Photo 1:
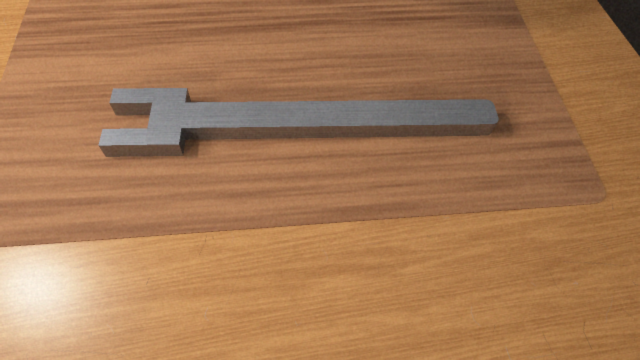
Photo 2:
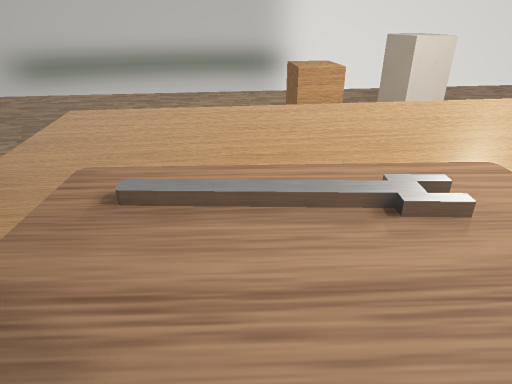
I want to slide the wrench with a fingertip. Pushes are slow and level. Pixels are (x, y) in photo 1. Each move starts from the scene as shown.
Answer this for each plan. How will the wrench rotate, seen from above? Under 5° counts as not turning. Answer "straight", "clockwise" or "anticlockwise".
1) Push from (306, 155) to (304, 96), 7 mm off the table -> anticlockwise
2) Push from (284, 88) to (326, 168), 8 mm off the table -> clockwise
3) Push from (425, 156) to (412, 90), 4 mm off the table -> anticlockwise
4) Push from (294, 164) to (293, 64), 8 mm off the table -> anticlockwise
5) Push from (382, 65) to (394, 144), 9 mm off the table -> clockwise
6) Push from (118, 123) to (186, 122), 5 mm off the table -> straight
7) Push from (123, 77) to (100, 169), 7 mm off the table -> anticlockwise
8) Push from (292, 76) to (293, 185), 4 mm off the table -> clockwise
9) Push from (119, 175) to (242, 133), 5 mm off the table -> straight
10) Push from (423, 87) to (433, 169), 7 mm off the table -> clockwise
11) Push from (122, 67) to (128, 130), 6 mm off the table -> anticlockwise
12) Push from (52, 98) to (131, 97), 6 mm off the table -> straight
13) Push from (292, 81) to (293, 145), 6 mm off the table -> clockwise
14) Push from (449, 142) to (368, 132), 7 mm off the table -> straight
